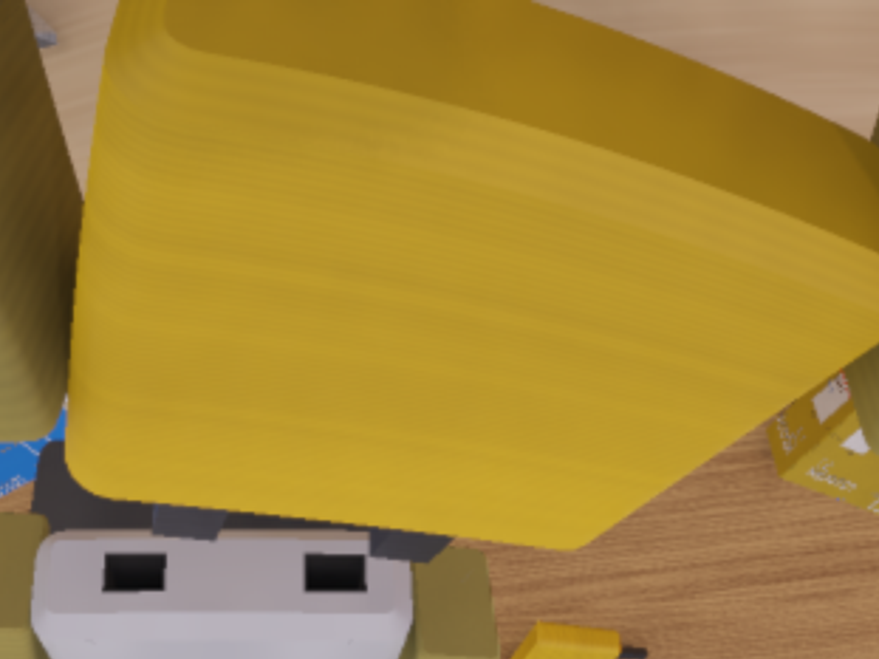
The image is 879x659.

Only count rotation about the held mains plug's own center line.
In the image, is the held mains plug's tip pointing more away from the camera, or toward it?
Away
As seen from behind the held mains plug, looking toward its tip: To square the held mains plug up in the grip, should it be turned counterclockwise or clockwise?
Clockwise
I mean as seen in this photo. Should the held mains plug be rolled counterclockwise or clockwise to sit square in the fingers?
Clockwise
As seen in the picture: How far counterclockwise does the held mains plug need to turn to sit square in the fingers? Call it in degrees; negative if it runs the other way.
-3
